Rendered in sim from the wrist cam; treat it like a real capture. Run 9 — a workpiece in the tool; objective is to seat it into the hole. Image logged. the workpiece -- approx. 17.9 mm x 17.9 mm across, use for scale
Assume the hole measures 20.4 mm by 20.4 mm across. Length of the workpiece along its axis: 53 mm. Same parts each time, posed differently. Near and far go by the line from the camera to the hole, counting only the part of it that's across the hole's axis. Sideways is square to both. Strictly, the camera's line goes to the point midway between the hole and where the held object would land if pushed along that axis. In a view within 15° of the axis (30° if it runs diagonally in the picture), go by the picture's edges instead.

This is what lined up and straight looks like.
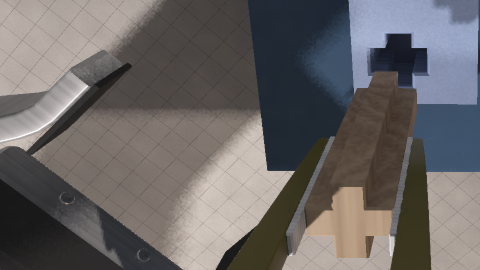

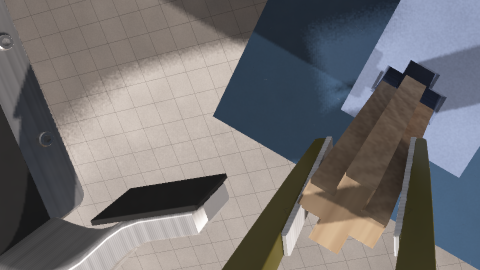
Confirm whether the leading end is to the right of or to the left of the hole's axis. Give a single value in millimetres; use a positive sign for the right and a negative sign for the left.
0

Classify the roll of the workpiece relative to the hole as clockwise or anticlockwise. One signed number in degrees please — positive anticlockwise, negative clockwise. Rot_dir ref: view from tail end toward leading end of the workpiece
0

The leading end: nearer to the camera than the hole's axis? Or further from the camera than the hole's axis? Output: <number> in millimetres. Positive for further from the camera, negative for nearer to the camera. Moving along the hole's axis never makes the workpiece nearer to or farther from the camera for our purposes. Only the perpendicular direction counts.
0
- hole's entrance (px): (408, 94)
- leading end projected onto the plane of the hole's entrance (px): (408, 93)
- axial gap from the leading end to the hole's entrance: 8 mm
